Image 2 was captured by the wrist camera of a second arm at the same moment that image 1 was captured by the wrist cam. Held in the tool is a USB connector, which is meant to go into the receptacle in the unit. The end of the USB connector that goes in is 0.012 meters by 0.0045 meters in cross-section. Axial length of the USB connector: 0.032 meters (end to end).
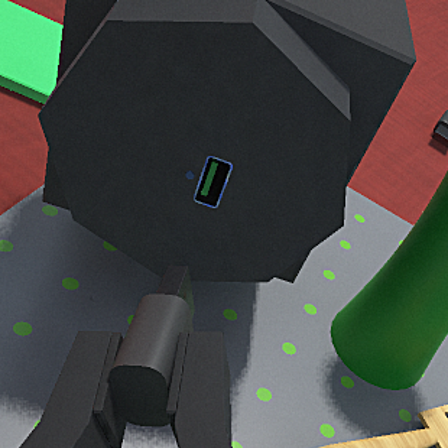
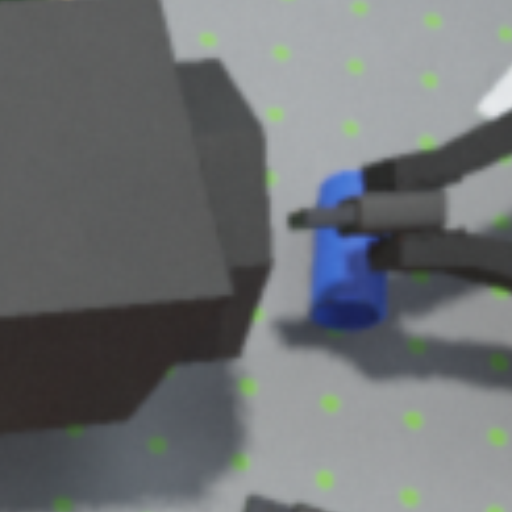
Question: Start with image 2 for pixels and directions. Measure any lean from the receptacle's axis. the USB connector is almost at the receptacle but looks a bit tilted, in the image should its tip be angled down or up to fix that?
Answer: its tip should be angled down.
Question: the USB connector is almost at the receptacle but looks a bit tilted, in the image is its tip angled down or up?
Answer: its tip is angled up.
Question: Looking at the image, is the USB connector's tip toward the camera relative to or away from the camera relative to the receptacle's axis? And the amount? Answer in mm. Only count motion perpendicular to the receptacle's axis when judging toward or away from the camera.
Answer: Away, 7.8 mm
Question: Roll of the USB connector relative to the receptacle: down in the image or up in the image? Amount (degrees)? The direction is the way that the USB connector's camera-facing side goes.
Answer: Down, 23°
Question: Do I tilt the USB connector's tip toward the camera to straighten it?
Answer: Yes.
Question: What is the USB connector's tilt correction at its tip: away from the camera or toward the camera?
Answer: The tip needs 7° toward the camera.
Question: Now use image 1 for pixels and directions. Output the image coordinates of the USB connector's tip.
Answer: (181, 288)
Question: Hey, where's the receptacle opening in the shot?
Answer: (212, 182)
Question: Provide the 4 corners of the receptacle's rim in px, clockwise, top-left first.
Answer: (209, 156), (231, 164), (215, 207), (194, 199)
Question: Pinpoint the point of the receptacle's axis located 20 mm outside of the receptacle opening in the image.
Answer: (200, 237)
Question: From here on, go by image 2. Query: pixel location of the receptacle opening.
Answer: (200, 208)
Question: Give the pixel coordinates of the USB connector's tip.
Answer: (296, 219)
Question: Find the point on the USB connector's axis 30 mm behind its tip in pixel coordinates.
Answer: (422, 211)
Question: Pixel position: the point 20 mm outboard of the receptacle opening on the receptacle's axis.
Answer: (282, 201)
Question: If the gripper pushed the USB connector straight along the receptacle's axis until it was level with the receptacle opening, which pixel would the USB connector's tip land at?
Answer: (188, 229)
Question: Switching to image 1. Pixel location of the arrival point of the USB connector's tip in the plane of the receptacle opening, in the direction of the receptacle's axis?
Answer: (199, 211)
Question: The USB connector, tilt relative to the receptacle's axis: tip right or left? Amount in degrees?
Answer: Right, 4°
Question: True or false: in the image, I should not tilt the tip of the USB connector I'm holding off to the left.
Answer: False
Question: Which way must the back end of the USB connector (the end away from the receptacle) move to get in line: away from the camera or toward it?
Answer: Away from the camera
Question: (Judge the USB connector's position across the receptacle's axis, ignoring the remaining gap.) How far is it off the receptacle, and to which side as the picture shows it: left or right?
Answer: 1.5 mm to the left
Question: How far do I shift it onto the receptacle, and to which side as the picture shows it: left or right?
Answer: 1.5 mm to the right
